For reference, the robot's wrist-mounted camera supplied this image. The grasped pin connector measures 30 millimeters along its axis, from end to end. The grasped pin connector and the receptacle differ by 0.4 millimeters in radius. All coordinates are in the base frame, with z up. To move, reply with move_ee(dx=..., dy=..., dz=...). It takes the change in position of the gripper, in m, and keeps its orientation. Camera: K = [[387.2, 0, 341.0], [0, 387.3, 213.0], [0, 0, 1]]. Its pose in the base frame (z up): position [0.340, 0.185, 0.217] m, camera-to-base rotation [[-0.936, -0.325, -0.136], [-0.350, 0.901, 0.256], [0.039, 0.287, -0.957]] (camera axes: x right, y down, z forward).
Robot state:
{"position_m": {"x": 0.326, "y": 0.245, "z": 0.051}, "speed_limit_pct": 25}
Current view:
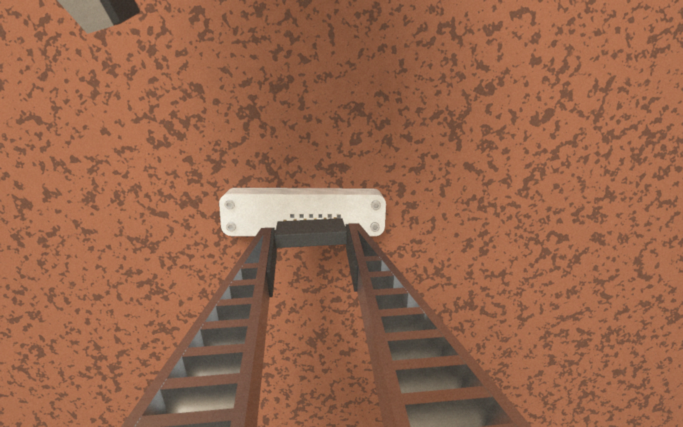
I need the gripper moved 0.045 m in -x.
move_ee(dx=-0.045, dy=0.000, dz=0.000)

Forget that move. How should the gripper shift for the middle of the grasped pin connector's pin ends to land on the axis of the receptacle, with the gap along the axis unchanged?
move_ee(dx=-0.003, dy=0.001, dz=0.000)
